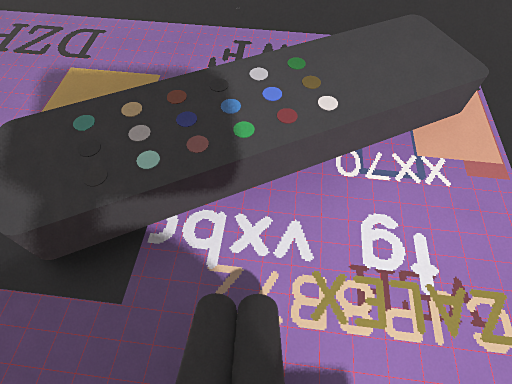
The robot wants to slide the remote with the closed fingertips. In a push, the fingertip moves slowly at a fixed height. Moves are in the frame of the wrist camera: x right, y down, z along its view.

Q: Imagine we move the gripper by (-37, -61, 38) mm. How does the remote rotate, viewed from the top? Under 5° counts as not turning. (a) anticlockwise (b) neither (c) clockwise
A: c

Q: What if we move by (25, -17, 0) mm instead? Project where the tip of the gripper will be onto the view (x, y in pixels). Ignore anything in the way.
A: (331, 252)
